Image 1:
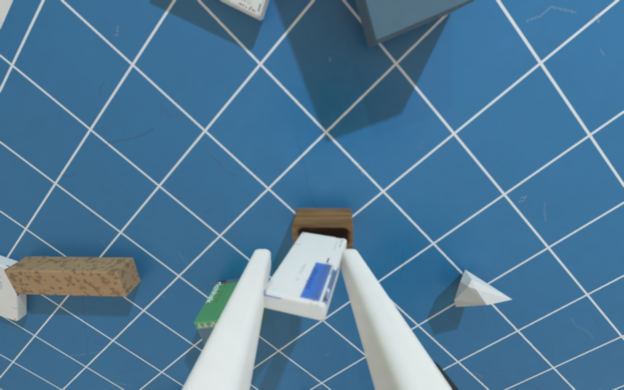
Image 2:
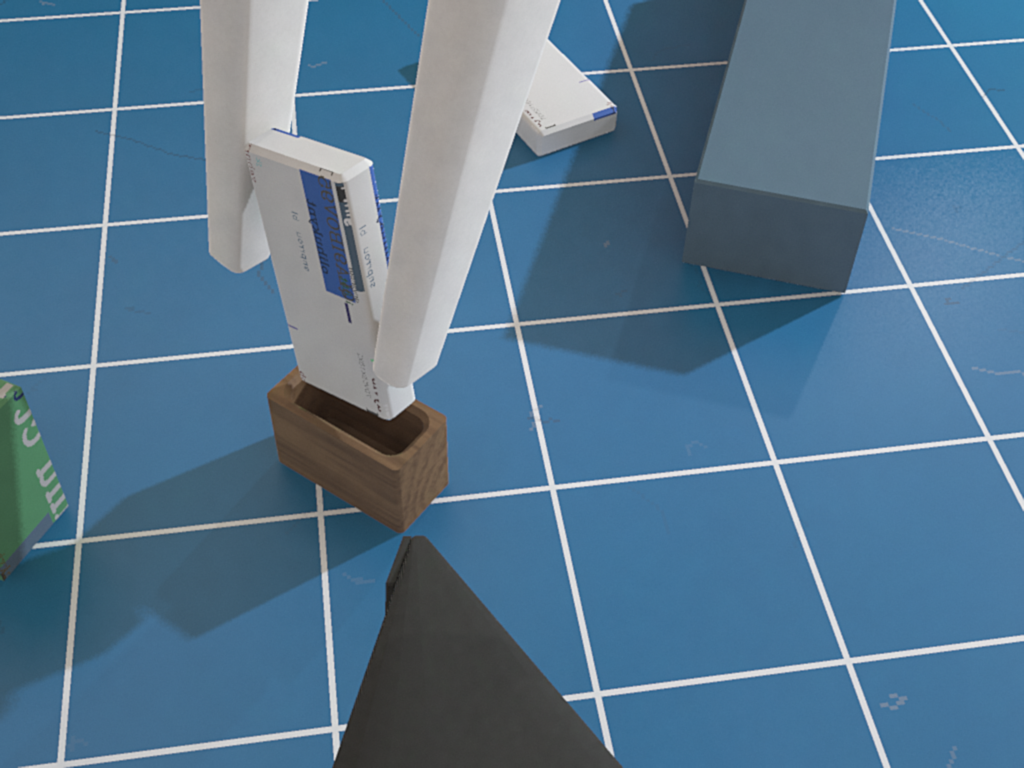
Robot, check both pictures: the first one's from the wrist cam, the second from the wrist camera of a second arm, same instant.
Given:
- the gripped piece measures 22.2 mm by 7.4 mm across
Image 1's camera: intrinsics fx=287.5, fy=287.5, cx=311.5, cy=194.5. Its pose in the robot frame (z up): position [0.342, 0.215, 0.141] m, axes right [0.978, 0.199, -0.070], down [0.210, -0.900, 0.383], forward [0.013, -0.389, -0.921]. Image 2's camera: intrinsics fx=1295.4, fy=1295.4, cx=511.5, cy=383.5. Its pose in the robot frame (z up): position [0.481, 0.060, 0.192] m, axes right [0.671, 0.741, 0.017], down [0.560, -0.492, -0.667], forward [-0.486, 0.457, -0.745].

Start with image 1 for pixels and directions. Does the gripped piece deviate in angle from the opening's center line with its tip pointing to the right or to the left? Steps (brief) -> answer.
Tip at (323, 241)
30 mm back along its center line: (306, 277)
If it were straight, that would be at (320, 283)
The difference has a component of 14.8 px to the left
At about 2.6 px/mm, that's 14.8 / 2.6 = 5.7 mm
Its back end leans asin(5.7 / 30) = 11° that way, so its tip points to the right
Final answer: right

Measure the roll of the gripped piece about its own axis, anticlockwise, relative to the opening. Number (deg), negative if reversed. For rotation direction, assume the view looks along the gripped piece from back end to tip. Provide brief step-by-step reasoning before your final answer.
Across its tip, its midline runs from (303, 238) to (344, 245)
Matched to the opening, that would run from (303, 239) to (344, 243)
So it's rolled about 4° clockwise
Final answer: -4

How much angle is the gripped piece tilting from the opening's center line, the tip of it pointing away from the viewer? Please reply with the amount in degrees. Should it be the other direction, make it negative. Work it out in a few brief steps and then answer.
Tip at (323, 241)
30 mm back along its center line: (306, 277)
If it were straight, that would be at (320, 283)
The difference has a component of 3.9 px toward the viewer
At about 2.1 px/mm, that's 3.9 / 2.1 = 1.9 mm
Its back end leans asin(1.9 / 30) = 4° that way, so its tip points away from the viewer
Final answer: 4

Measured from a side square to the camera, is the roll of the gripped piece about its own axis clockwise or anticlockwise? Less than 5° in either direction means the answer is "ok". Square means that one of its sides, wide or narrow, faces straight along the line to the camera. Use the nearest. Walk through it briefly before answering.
Across its tip, its midline runs from (303, 238) to (344, 245)
Square to the camera, that would run from (304, 232) to (342, 251)
So it's rolled about 19° anticlockwise
Final answer: anticlockwise

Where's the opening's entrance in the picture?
(322, 237)

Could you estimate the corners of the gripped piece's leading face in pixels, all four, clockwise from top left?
(303, 233), (345, 239), (344, 250), (303, 243)

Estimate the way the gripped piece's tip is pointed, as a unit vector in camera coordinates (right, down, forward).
[0.26, -0.31, 0.92]

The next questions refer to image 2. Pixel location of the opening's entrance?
(356, 406)

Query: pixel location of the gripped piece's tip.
(357, 391)

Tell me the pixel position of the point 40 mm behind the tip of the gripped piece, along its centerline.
(314, 192)

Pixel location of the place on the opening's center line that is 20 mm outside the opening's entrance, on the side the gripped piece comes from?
(347, 327)

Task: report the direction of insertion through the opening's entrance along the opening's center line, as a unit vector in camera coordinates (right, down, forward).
[-0.02, 0.67, 0.74]

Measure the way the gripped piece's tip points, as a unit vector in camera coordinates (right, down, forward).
[0.09, 0.78, 0.62]

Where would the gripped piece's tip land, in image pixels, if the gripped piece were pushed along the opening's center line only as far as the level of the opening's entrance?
(359, 406)

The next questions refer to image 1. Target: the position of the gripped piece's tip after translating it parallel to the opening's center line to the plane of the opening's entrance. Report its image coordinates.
(323, 237)

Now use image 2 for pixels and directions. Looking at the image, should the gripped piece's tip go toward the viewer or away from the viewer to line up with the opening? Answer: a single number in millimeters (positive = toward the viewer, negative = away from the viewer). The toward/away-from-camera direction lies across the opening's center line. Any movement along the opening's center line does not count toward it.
-0.1
